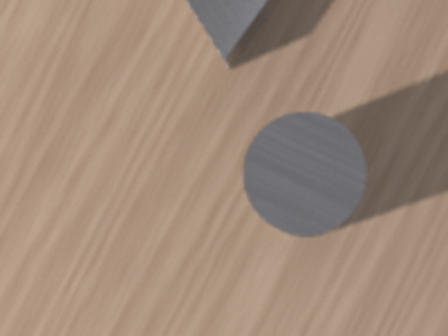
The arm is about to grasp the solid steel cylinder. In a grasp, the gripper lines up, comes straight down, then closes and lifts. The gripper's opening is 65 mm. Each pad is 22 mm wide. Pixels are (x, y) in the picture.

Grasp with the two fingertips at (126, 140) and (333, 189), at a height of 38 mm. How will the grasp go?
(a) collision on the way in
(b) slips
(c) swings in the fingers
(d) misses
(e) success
a
